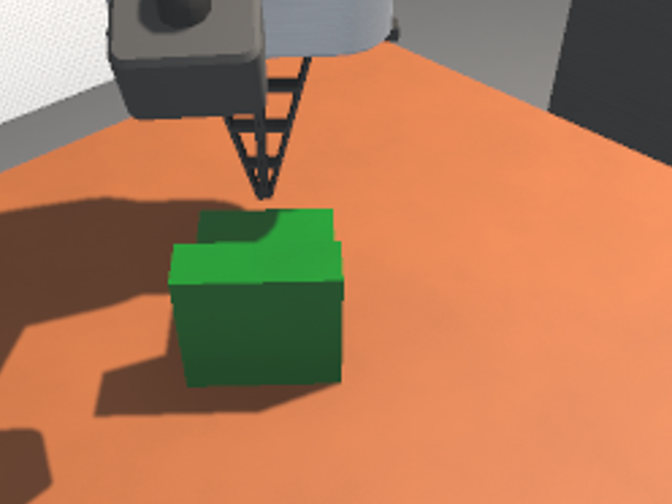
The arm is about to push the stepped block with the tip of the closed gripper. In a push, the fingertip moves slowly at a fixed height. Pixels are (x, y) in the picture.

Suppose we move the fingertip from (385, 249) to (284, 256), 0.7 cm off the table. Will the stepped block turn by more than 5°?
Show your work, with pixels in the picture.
In the picture, it goes mostly left.
The center of mass is at (263, 293). Projected to the push's height, it's at (265, 312).
The push's line passes above the center of mass.
Pushing left, above the center of mass, turns it counterclockwise.
Answer: Yes
